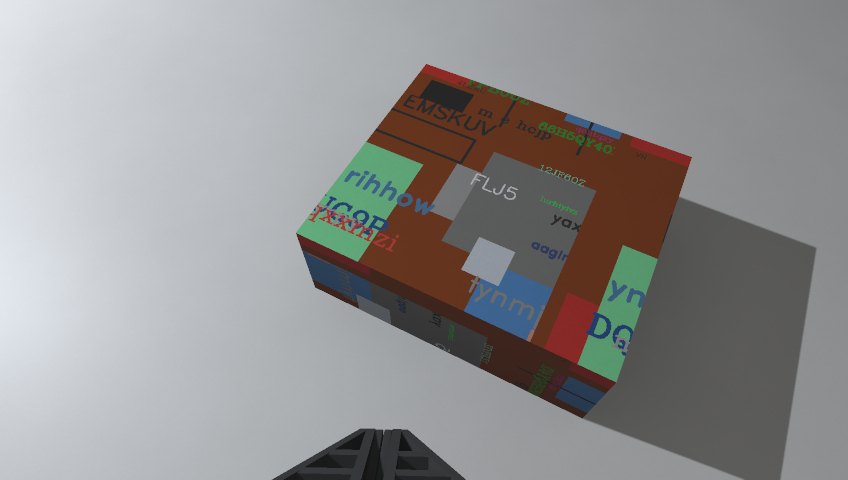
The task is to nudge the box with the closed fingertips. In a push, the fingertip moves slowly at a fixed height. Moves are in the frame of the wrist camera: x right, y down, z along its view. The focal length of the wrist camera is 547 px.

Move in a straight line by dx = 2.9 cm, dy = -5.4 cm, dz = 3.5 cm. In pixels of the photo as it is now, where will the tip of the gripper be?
[485, 230]

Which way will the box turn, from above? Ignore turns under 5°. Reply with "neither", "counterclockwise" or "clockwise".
neither

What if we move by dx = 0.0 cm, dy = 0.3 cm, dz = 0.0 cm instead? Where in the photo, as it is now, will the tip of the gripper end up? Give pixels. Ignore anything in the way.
[383, 460]

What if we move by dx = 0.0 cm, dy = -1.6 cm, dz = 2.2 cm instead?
[389, 363]

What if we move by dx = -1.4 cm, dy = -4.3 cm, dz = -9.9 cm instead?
[63, 371]

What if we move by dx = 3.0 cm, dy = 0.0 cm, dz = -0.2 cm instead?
[506, 451]

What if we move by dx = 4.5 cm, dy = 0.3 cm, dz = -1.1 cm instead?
[578, 478]

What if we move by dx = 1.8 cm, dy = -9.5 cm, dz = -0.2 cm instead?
[457, 63]
